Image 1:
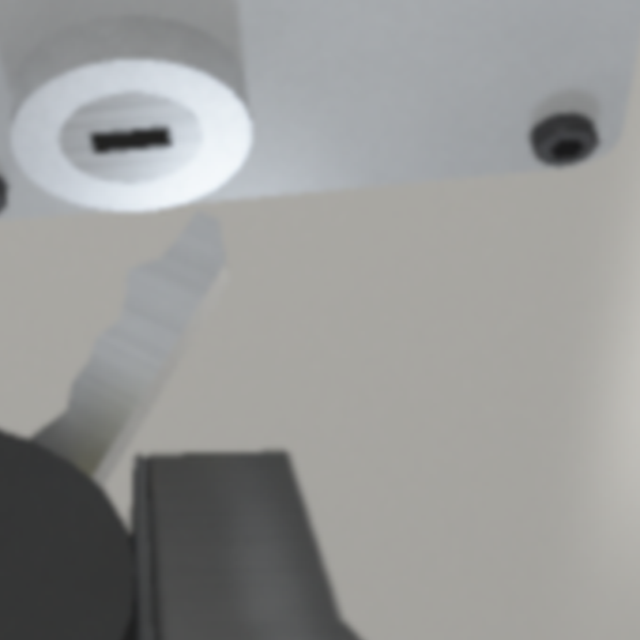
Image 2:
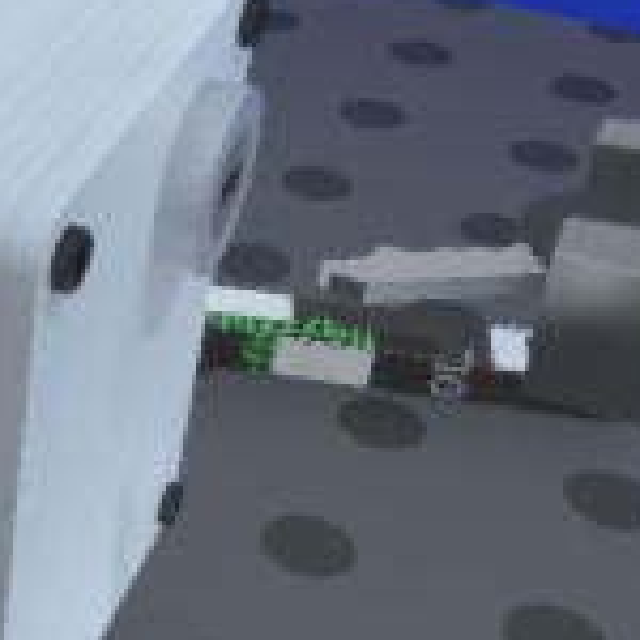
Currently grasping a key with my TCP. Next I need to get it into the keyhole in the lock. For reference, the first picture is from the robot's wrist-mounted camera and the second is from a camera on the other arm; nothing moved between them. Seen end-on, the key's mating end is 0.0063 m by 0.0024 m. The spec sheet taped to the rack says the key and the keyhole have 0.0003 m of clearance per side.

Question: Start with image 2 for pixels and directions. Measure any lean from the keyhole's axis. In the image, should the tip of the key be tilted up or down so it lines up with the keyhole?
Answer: up
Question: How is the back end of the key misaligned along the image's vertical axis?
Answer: Tilted up
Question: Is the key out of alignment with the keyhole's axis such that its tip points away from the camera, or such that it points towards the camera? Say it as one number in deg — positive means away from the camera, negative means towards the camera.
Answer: -29
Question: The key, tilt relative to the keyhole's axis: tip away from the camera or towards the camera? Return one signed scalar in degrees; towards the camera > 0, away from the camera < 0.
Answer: 29
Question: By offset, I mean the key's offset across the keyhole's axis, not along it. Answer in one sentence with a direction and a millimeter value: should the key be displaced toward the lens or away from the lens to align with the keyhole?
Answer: It should be displaced 3.2 mm away from the lens.
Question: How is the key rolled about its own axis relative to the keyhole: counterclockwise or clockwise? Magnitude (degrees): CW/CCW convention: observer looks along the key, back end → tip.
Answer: 2° counterclockwise
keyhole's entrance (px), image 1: (131, 139)
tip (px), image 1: (210, 224)
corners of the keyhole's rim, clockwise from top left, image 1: (88, 132), (169, 124), (173, 146), (93, 154)
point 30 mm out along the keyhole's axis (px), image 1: (143, 490)
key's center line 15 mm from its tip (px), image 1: (105, 388)
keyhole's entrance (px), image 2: (230, 184)
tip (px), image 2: (324, 276)
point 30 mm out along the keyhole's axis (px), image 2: (536, 256)
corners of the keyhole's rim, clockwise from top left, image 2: (242, 157), (237, 182), (218, 211), (222, 186)
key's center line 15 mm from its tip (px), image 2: (471, 268)
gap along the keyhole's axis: 12.0 mm
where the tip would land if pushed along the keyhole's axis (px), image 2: (206, 246)
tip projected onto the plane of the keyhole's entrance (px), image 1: (199, 100)
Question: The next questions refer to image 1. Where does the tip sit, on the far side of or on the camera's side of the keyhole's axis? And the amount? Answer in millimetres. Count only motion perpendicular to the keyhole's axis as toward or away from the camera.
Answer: 4.7 mm to the camera's side
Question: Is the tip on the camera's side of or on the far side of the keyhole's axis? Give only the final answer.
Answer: camera's side
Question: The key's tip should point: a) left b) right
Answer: a
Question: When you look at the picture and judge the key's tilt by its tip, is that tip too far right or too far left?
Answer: The tip is too far right.
